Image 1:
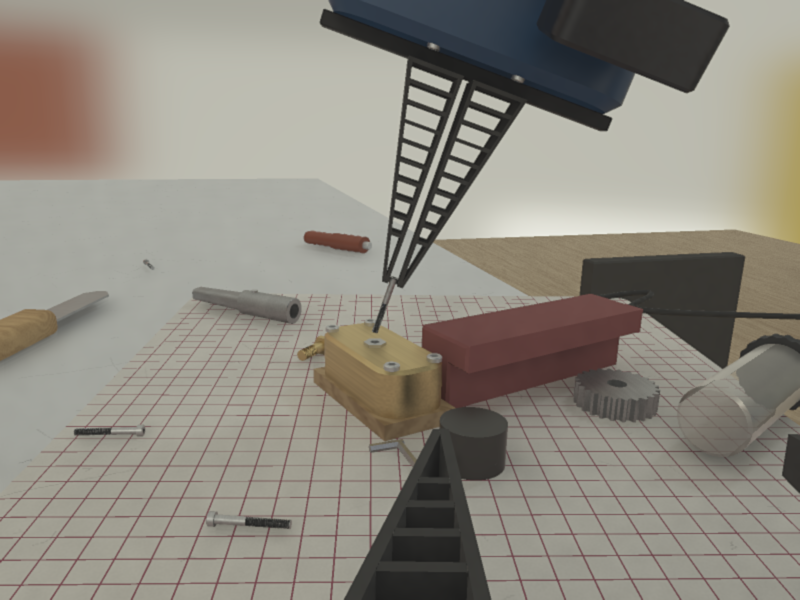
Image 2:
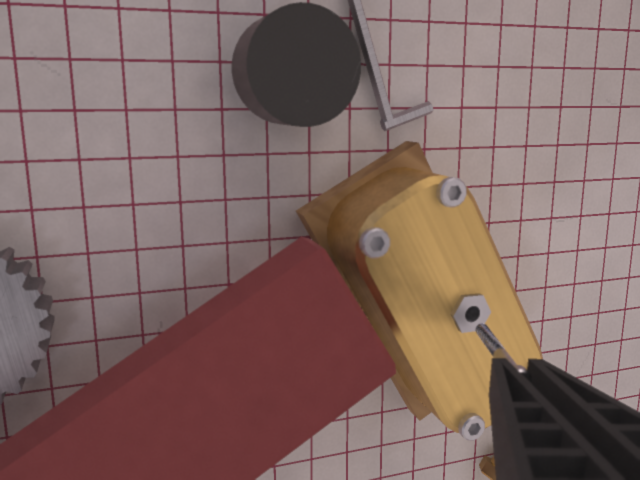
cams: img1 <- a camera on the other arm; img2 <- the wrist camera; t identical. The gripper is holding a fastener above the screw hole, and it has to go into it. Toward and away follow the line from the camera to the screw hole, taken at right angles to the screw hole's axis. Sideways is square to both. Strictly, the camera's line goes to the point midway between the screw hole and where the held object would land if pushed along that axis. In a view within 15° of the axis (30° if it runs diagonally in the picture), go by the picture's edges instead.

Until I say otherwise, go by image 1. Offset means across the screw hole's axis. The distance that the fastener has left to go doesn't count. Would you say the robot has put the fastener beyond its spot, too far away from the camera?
Yes
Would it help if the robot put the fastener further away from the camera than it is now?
No
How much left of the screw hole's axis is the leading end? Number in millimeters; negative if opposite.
0.2
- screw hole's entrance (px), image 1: [374, 341]
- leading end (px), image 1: [374, 332]
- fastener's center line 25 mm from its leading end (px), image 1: [393, 280]
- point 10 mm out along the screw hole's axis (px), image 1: [375, 320]
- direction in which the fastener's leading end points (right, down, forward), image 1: [-0.33, 0.91, 0.24]
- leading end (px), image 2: [481, 329]
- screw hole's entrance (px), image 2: [472, 314]
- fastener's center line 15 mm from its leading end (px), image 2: [501, 356]
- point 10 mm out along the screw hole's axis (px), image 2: [498, 329]
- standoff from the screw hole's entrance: 3.7 mm
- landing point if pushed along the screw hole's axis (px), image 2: [472, 323]
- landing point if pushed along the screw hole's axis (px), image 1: [374, 340]
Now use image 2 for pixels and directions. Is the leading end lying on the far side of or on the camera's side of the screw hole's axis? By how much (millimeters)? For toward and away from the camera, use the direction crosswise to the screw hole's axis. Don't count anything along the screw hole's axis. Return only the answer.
far side, 1.4 mm
